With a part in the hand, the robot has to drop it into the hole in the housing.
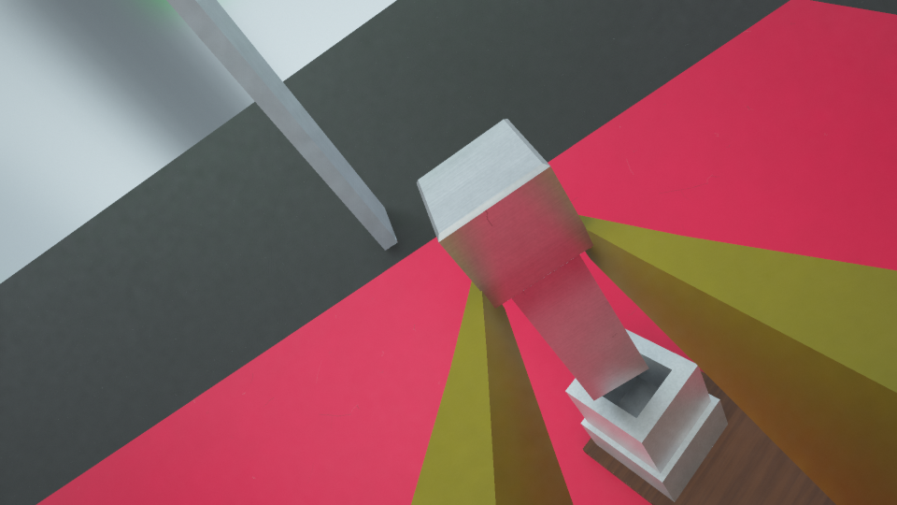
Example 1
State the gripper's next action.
Swing the part's back end 3 degrees right, pivoting on its tip. Twist it 25 degrees counterclockwise, as seen from its back end. Move the part 3.5 mm right and 1.4 mm towards the camera. Then guide it straight in.

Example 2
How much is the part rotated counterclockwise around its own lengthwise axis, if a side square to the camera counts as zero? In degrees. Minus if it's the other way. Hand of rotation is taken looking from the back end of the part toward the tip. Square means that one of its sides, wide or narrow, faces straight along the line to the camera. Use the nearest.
-2
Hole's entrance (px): [628, 378]
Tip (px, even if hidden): [607, 363]
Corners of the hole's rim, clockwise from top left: [621, 343], [672, 369], [636, 418], [587, 386]
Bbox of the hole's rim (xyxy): [587, 343, 672, 418]
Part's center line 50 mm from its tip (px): [542, 270]
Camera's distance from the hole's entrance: 18.3 cm
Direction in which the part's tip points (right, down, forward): [0.52, 0.62, 0.58]
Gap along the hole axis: 11.2 mm
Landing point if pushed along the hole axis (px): [617, 379]
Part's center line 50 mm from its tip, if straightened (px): [552, 268]
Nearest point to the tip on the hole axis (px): [619, 361]
